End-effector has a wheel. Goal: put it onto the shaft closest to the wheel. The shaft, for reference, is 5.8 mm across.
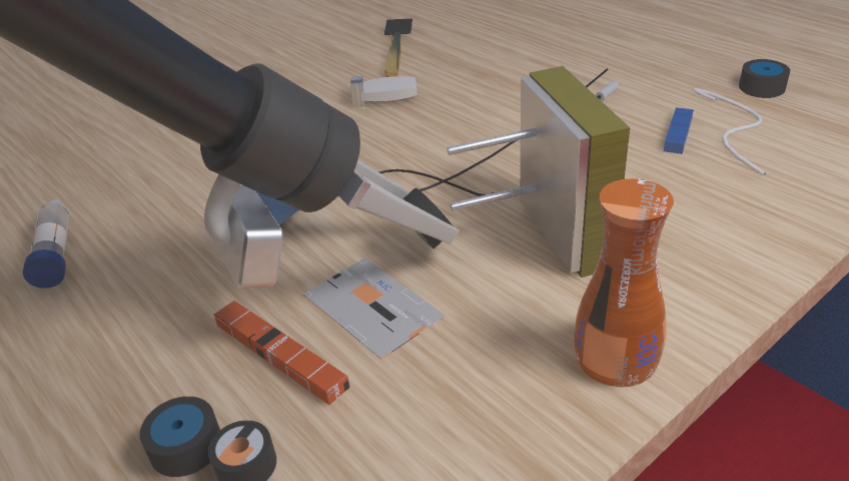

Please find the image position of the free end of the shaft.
(451, 207)
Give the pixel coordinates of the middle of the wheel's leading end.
(435, 208)
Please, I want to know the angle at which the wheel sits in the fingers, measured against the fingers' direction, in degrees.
72 degrees
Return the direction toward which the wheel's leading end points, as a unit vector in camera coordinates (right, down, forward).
[0.73, -0.68, 0.05]
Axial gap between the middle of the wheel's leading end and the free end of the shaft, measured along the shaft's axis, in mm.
11.8 mm
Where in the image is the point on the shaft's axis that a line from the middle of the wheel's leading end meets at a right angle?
(435, 211)
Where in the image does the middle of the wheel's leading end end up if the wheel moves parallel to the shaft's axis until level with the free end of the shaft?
(451, 204)
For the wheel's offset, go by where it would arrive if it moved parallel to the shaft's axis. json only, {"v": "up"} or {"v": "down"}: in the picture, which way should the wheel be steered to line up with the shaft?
{"v": "down"}
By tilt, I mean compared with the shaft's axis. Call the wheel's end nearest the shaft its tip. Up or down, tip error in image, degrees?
Up 30°
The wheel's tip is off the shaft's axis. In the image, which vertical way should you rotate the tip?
Down
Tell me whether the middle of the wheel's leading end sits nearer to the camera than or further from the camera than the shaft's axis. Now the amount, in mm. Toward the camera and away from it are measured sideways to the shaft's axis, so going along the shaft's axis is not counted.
Can't tell exactly from this view: somewhere between 10.0 mm nearer and 3.0 mm further. I'd look again from closer, or from another side.
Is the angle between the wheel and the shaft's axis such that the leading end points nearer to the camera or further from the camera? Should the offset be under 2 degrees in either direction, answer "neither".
nearer
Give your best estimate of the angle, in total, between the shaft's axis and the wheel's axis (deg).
30 degrees
